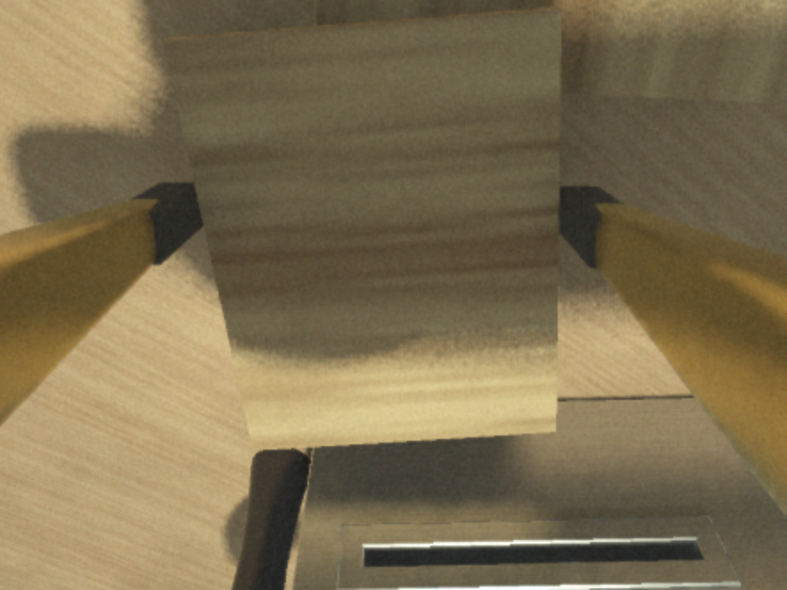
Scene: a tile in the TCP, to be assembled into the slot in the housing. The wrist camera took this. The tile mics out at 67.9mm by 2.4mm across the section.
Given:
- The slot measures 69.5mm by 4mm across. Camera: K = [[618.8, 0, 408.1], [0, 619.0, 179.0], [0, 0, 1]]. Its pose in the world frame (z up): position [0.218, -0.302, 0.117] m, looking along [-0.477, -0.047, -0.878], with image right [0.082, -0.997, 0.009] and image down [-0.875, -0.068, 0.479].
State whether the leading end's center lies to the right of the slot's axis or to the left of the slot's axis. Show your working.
Leading end at (403, 438), slot at (531, 552)
Gap along the axis ≈ 11.5 mm
Pushed straight in, it lands at (404, 471)
Its miss has a component of 129.3 px left
Scale that way ≈ 4.58 px/mm
Offset = 129.3 / 4.58 = 28.2 mm
So: Left

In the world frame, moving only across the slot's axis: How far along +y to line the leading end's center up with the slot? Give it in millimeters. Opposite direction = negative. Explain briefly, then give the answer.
Move right ≈ 28.2 mm, along [0.10, -0.99, 0.12]
Move to the far side ≈ -16.1 mm, along [0.01, -0.12, -0.99]
y: 28.2 × -0.99 + -16.1 × -0.12 = -26.0 mm
So: -26.0

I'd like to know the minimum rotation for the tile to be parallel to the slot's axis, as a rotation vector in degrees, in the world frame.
[1, -7, -3]

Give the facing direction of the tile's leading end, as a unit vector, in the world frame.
[-0.98, -0.16, 0.13]

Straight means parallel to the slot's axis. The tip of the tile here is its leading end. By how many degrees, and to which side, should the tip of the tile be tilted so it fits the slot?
4° to the left

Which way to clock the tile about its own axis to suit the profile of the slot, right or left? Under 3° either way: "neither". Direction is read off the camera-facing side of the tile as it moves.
neither

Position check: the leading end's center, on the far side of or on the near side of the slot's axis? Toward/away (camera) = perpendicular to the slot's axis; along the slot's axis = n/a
Far side

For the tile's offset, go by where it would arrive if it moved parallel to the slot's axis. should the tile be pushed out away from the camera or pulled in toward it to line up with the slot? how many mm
pulled in toward the camera, 16.1 mm

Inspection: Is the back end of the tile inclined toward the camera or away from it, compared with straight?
The back end is inclined 7° away from the camera.

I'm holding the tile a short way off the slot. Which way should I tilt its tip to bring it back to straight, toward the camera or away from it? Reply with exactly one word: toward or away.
away

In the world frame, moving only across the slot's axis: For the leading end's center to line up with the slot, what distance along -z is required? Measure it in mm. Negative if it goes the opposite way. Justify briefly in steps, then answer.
Move right ≈ 28.2 mm, along [0.10, -0.99, 0.12]
Move to the far side ≈ -16.1 mm, along [0.01, -0.12, -0.99]
z: 28.2 × 0.12 + -16.1 × -0.99 = 19.3 mm
So: -19.3

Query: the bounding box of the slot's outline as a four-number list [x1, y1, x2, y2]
[363, 539, 704, 565]

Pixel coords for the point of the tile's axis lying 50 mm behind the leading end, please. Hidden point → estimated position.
(383, 239)

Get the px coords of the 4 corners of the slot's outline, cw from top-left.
(364, 546), (696, 539), (704, 558), (363, 565)

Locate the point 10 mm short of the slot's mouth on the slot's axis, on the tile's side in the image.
(535, 522)

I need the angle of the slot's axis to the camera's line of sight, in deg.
31°

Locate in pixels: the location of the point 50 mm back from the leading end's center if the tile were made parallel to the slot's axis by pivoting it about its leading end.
(396, 256)
